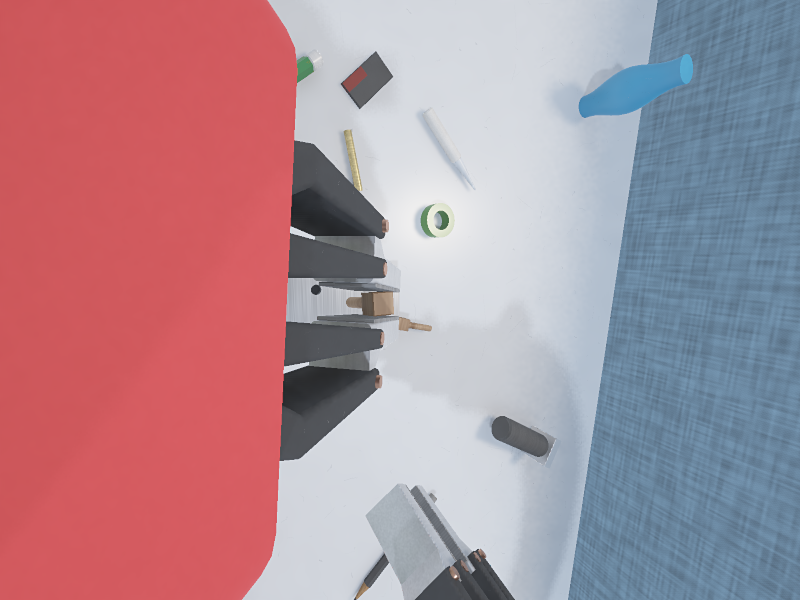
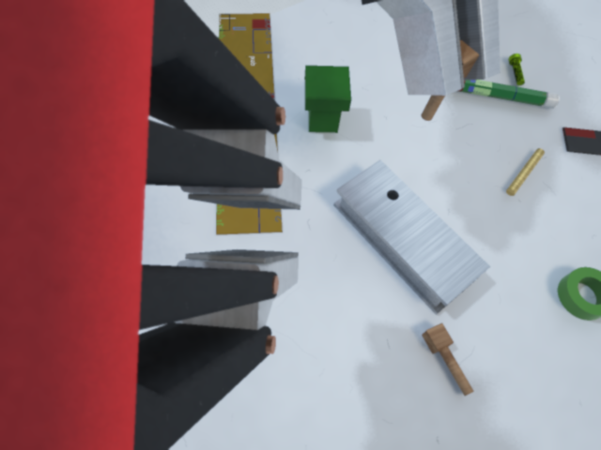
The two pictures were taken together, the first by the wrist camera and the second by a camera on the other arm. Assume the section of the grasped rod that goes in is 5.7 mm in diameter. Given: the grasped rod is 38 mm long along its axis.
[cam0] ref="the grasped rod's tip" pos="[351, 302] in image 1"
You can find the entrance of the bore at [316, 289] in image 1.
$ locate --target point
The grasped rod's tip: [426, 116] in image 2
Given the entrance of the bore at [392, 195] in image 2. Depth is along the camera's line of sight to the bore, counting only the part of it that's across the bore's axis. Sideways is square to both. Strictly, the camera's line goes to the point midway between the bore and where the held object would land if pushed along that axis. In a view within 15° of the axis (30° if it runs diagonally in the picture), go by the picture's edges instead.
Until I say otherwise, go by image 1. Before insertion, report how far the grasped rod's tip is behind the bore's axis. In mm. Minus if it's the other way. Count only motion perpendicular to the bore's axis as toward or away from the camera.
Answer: -0.9
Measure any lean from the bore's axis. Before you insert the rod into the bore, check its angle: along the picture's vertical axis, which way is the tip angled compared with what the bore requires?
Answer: Down
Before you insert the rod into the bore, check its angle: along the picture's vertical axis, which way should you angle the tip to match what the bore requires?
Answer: Up
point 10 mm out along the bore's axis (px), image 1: [320, 291]
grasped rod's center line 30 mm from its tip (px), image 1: [375, 303]
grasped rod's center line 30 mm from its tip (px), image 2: [454, 66]
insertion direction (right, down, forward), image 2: [-0.05, 0.45, 0.89]
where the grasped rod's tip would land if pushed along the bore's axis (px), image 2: [393, 193]
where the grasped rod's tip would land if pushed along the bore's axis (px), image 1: [315, 288]
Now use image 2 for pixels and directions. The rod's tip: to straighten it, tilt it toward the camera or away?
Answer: Away, by 6°.
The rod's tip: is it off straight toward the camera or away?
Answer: Toward, by 6°.
